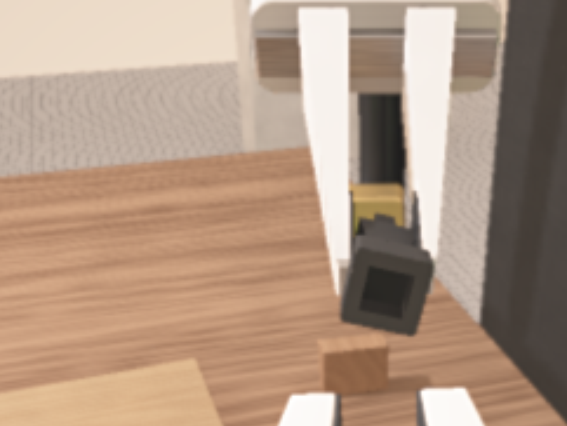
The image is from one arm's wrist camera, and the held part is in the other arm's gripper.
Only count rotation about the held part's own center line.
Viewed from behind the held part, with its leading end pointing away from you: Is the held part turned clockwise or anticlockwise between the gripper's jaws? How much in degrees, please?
anticlockwise, 13 deg

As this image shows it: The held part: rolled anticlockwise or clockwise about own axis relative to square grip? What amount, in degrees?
clockwise, 13 deg
